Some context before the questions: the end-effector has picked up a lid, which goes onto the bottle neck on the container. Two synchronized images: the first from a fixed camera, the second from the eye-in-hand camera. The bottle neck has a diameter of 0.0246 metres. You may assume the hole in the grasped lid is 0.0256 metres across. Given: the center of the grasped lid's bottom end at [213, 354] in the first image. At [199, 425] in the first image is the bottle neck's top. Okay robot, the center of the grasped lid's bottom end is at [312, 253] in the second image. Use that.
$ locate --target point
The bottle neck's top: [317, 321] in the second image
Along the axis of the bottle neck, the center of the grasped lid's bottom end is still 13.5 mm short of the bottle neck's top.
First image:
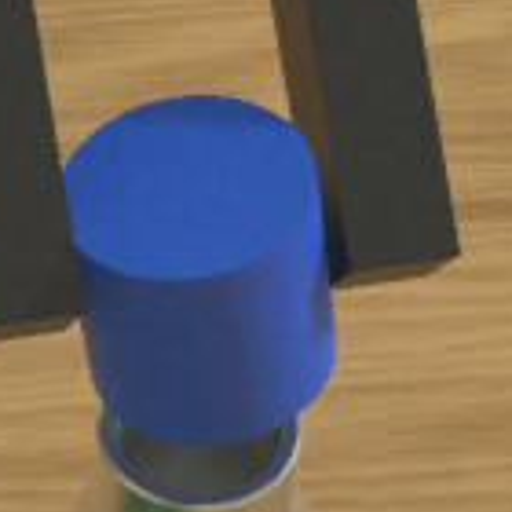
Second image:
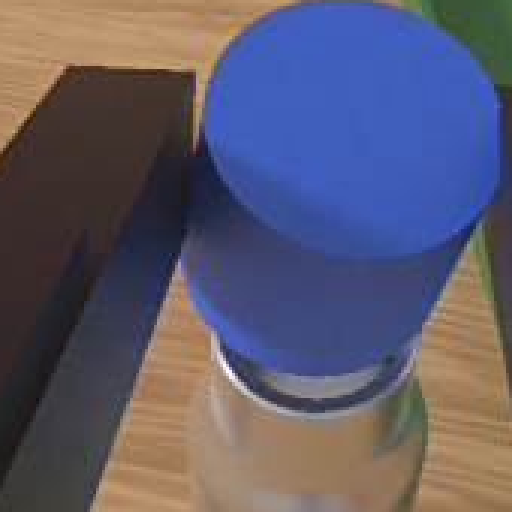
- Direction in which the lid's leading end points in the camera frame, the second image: [-0.22, 0.57, 0.79]
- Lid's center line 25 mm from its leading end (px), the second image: [353, 133]
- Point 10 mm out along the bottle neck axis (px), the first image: [202, 374]
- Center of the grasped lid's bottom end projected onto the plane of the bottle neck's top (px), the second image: [307, 320]

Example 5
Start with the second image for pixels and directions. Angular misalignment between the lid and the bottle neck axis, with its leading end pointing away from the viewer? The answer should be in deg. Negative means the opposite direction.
7
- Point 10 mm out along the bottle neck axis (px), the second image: [321, 272]

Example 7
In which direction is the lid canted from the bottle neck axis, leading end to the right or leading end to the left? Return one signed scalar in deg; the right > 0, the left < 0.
-7

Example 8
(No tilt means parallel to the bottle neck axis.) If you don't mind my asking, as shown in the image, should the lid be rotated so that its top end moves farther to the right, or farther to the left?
Its top end should move 7° farther to the left.
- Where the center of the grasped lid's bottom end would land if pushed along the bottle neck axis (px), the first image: [208, 424]

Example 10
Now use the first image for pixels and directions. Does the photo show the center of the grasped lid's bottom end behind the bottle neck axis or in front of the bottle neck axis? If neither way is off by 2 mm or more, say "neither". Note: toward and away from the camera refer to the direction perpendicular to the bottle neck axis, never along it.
neither
